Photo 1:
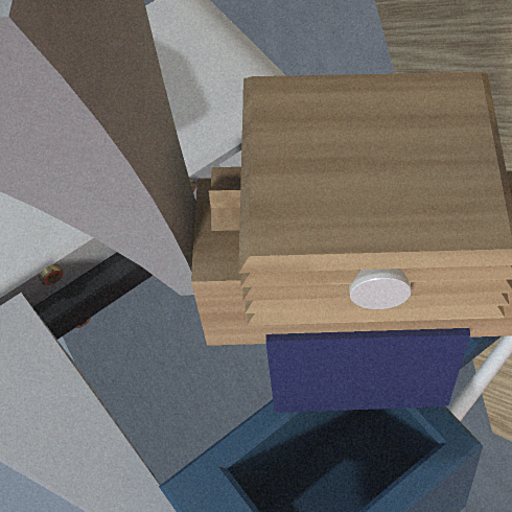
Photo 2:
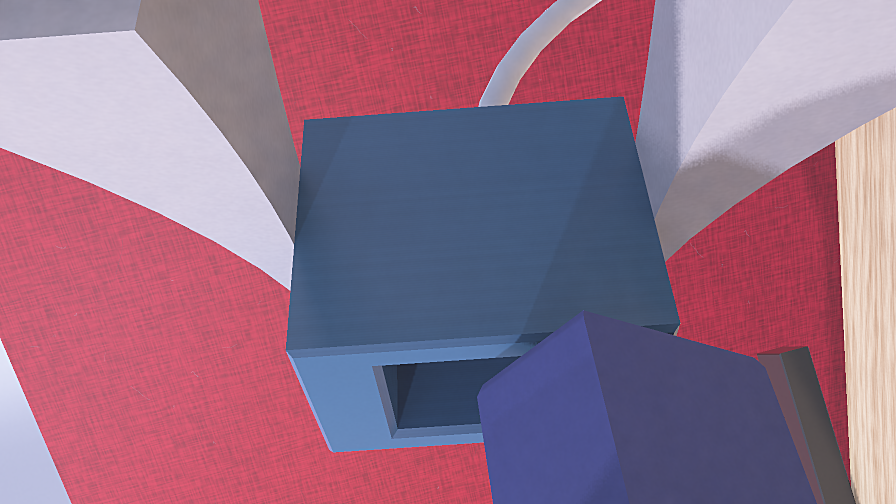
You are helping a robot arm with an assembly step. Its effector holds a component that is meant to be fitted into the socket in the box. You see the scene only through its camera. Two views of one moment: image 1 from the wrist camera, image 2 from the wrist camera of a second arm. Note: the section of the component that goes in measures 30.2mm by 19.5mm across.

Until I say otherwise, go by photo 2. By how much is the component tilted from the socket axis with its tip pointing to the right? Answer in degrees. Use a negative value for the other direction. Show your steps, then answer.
Tip at (620, 371)
10 mm back along its center line: (640, 448)
If it were straight, that would be at (635, 448)
The difference has a component of 5.7 px to the right
At about 8.79 px/mm, that's 5.7 / 8.79 = 0.6 mm
Its tail end leans asin(0.6 / 10) = 3° that way, so its tip points to the left
=> -3
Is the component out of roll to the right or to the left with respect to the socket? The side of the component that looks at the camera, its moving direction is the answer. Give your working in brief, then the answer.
Across its tip, its midline runs from (571, 402) to (675, 335)
Matched to the socket, that would run from (611, 402) to (630, 334)
So it's rolled about 37° to the right
=> right
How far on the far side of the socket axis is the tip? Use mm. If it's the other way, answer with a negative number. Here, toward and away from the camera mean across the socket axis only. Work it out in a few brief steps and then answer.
Photo 2: tip at (620, 371), socket at (504, 397)
Photo 1: tip at (358, 361), socket at (332, 454)
Let g be the gap along the axis, d the offset away from photo 2's camera, and s the offset to the right in photo 2
s ≈ 15.0 mm
In photo 2 it looks -2.0 mm out along the axis: 0.9 g + 0.43 d - 0.03 s = -2.0
In photo 1 it looks 15.3 mm out along the axis: 0.32 g - 0.76 d + 0.56 s = 15.3
Solving: g = 2.2 mm, d = -8.2 mm
=> -8.2
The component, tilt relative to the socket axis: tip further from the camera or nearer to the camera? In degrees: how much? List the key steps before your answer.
Tip at (620, 371)
10 mm back along its center line: (640, 448)
If it were straight, that would be at (635, 448)
The difference has a component of 0.9 px further from the camera
At about 3.31 px/mm, that's 0.9 / 3.31 = 0.3 mm
Its tail end leans asin(0.3 / 10) = 2° that way, so its tip points nearer to the camera
=> nearer, 2 degrees
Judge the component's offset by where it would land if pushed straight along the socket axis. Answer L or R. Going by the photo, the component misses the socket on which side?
R
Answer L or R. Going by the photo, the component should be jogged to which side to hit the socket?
L
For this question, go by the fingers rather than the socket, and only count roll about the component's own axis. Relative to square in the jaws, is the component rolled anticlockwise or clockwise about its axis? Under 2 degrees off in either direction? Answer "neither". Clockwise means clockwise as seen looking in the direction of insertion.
neither
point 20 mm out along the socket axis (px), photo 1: (325, 412)
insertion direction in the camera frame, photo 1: [0.05, 0.53, 0.85]
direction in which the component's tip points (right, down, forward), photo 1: [-0.02, 0.55, 0.83]
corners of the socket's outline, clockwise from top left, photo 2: (380, 369), (629, 352), (612, 421), (397, 435)
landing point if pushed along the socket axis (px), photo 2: (617, 355)
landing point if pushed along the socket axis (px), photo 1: (358, 366)
